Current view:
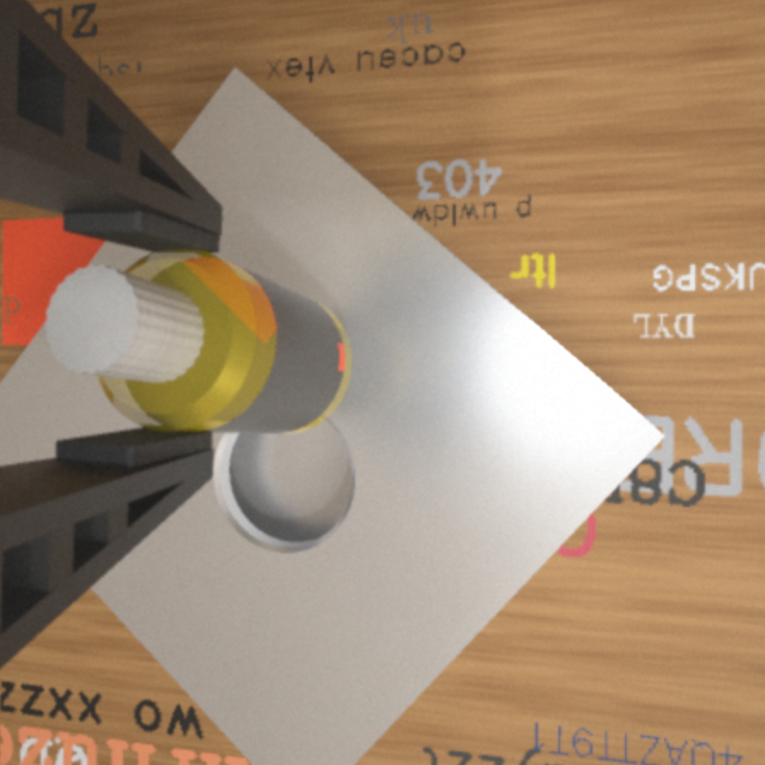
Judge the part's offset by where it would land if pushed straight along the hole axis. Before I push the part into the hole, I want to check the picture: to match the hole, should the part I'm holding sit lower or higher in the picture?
lower
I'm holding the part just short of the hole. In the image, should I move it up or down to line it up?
down
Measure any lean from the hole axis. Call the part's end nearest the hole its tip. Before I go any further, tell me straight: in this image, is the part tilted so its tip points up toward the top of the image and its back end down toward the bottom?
No
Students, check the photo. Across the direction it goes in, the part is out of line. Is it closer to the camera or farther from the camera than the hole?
Closer
